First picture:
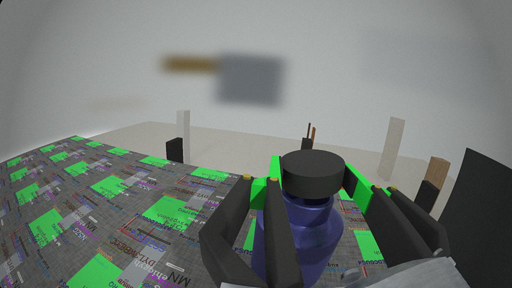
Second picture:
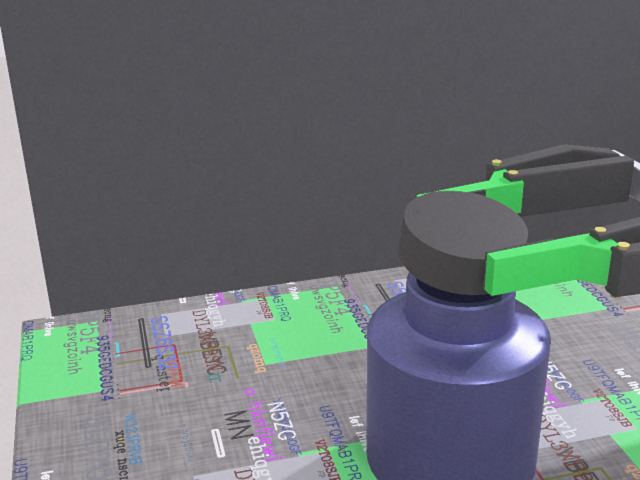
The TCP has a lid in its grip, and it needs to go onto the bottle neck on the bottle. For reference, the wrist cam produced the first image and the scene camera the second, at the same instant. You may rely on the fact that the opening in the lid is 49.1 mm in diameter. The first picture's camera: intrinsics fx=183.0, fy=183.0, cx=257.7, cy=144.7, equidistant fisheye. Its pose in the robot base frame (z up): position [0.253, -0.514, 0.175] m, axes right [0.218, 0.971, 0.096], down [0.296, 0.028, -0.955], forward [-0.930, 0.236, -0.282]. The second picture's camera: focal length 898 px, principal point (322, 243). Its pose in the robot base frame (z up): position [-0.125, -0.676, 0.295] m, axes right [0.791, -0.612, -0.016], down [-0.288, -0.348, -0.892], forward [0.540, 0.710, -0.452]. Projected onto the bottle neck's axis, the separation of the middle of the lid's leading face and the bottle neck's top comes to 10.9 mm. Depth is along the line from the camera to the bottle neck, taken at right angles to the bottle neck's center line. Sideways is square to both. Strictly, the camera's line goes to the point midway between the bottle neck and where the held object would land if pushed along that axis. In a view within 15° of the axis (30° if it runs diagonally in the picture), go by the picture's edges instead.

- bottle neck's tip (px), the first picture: (307, 192)
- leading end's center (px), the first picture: (311, 180)
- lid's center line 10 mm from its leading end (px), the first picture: (312, 170)
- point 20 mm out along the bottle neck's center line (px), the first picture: (312, 171)
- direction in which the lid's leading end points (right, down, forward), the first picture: [0.07, 0.94, 0.32]
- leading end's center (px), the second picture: (458, 258)
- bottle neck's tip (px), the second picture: (461, 280)
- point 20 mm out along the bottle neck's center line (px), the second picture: (463, 240)
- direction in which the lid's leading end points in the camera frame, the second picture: [-0.09, 0.82, 0.56]
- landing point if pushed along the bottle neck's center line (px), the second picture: (456, 279)
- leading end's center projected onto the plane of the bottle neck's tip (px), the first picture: (308, 191)
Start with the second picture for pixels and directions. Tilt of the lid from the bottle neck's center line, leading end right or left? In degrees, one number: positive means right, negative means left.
-7
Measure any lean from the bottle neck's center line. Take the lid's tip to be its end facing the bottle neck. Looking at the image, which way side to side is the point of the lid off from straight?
Left
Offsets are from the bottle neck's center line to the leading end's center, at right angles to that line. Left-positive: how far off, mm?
2 mm
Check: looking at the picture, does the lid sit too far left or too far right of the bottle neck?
Too far left
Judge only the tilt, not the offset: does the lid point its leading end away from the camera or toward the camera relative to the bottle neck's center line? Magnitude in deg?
6° away
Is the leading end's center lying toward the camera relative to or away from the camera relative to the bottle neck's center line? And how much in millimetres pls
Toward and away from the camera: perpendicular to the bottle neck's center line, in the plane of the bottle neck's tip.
0 mm
